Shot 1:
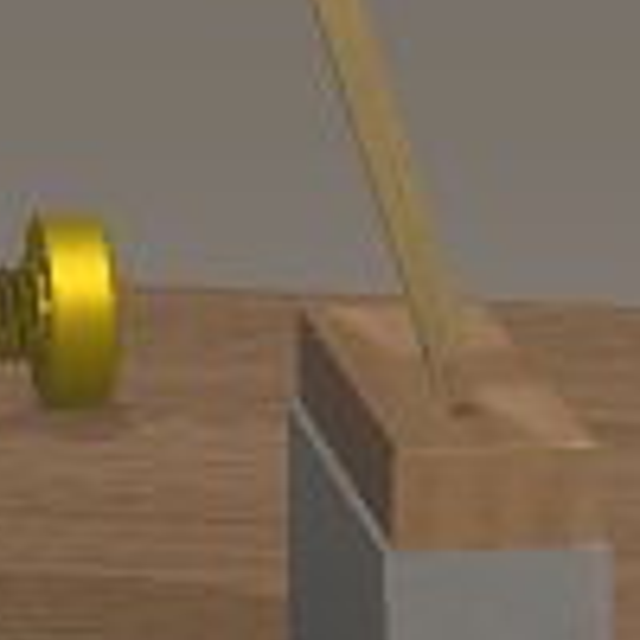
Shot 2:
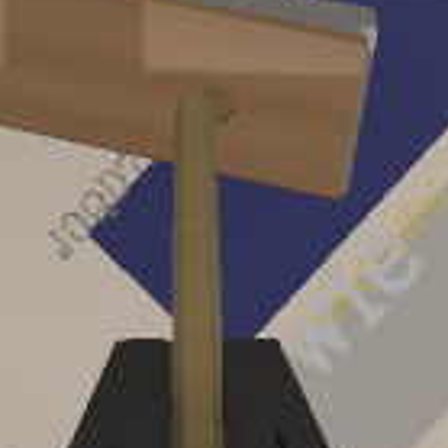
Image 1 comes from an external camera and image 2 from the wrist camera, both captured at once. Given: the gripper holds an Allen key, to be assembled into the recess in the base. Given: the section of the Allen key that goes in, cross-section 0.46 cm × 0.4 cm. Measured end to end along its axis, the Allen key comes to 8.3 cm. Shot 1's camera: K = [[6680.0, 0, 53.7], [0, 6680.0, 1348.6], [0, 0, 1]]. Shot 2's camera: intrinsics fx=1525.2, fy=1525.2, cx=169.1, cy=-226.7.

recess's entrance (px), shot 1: x=454, y=410
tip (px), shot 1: x=450, y=359
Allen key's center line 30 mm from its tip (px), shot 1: x=357, y=66
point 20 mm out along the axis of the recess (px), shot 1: x=453, y=195
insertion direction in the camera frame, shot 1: [0.02, 0.94, 0.34]
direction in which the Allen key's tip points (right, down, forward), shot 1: [0.31, 0.81, 0.49]
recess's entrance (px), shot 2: x=214, y=105
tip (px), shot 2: x=194, y=108
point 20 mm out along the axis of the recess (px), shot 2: x=198, y=136
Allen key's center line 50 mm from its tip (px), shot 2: x=197, y=398
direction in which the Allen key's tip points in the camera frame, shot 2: [0.01, -0.28, 0.96]
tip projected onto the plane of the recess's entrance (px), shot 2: x=198, y=102
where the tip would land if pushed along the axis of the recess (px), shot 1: x=450, y=406
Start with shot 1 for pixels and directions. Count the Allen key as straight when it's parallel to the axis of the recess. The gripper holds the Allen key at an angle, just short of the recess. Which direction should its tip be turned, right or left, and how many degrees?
Left, 16 degrees
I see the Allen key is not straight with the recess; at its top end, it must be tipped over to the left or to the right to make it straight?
It must be tipped to the right.
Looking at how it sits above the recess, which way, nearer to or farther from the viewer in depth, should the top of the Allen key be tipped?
Away from the viewer
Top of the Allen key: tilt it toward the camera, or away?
Away
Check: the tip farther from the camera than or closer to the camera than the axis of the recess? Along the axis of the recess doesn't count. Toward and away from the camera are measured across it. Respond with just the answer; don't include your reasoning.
farther
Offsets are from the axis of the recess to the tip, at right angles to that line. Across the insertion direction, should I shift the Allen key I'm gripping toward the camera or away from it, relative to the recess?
I should shift it toward the camera.
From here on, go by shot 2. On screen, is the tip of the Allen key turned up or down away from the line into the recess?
up
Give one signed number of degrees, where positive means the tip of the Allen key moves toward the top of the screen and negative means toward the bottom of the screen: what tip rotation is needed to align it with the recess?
-19
